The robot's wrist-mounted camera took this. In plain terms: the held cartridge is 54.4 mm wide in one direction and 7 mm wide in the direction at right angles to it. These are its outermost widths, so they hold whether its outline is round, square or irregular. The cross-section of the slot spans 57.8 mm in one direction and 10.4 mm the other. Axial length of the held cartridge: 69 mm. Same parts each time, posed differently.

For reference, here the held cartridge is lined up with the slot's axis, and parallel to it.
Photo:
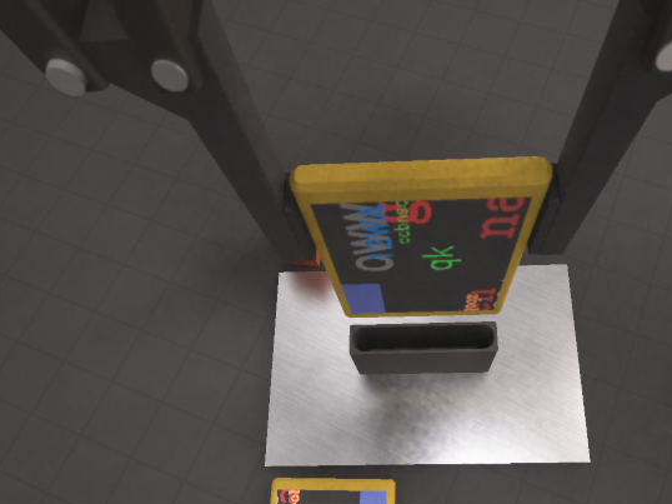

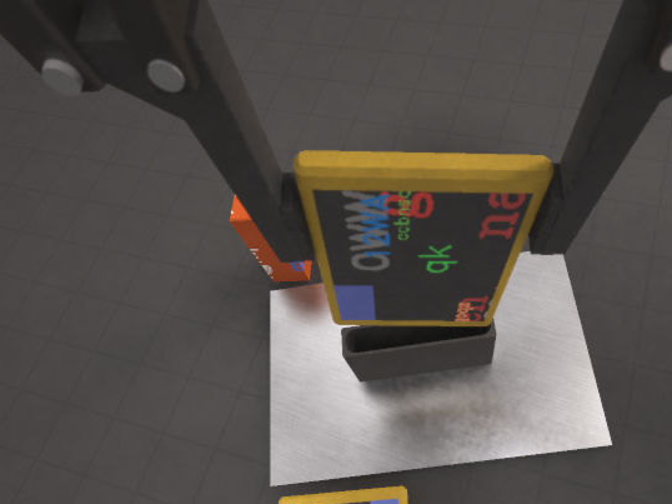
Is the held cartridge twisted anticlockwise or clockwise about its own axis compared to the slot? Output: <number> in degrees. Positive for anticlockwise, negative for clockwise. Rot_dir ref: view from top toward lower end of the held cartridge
-5.6
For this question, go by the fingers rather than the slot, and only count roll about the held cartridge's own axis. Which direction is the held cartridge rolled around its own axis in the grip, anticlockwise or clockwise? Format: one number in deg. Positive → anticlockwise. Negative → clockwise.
-0.1

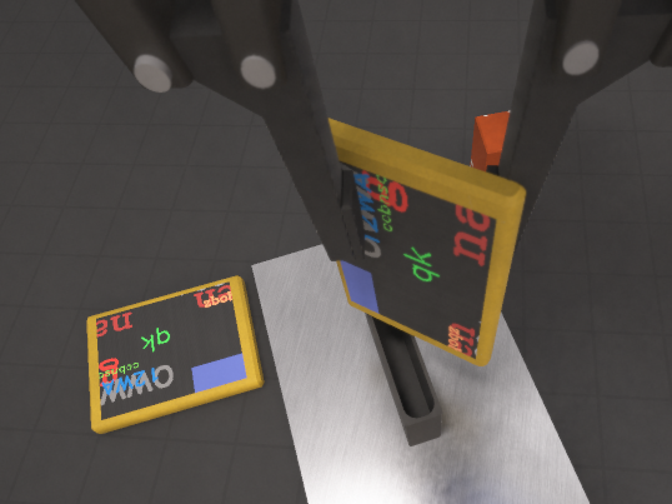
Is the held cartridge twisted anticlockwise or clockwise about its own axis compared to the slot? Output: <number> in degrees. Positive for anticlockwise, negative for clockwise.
41.4
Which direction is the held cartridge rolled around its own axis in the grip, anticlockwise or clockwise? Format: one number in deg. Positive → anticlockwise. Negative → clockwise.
-30.8

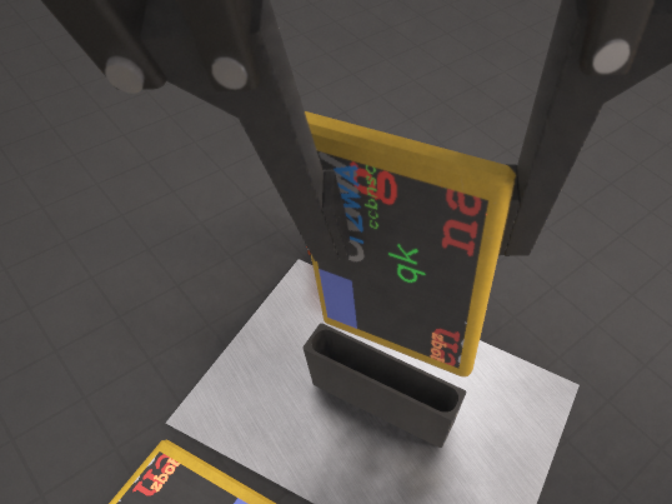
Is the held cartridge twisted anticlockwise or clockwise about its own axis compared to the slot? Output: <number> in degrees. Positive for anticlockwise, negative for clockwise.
0.2
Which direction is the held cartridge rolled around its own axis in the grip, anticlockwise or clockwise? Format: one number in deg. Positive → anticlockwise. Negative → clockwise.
-25.9

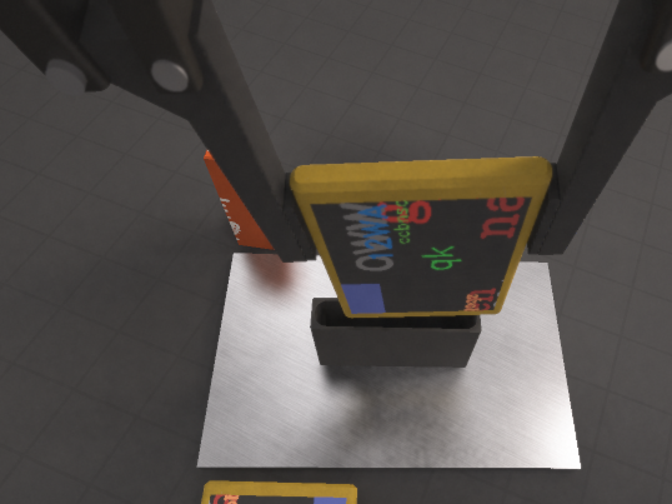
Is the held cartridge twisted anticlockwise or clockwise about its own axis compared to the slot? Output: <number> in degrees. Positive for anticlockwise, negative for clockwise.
0.0
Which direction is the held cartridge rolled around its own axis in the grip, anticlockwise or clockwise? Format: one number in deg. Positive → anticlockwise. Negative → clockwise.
0.0

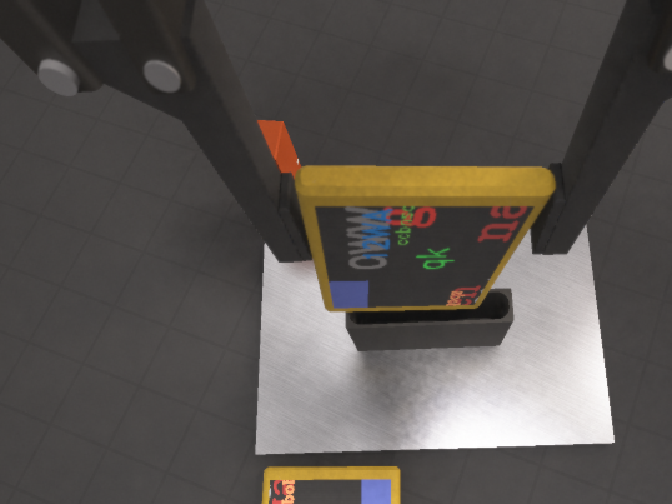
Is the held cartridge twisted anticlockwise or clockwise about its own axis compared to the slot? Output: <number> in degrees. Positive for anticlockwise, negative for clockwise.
1.6
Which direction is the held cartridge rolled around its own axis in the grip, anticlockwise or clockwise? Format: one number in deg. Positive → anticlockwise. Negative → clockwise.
2.7

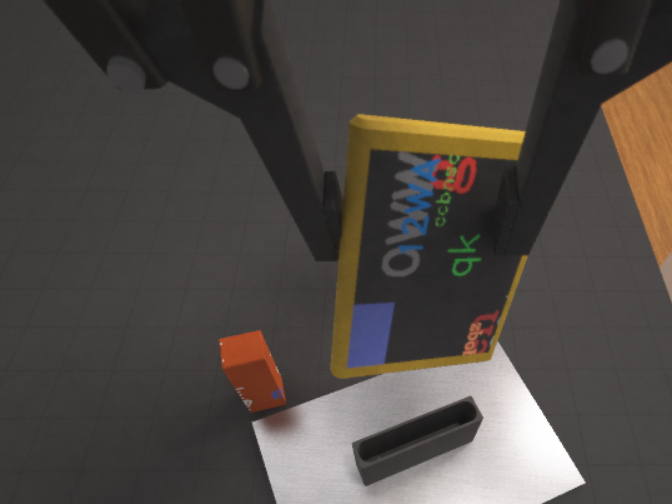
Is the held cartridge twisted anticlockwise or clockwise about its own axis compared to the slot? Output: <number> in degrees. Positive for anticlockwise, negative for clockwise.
-4.7
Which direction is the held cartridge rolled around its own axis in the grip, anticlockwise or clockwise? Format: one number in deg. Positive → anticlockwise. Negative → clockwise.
22.2

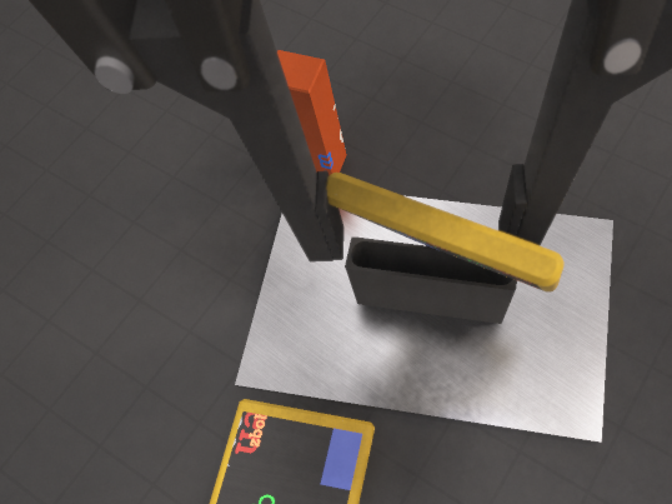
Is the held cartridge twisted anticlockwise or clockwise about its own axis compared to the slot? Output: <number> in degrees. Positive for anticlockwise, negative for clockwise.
-16.6
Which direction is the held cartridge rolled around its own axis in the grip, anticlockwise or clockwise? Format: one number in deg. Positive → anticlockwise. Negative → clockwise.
-23.1
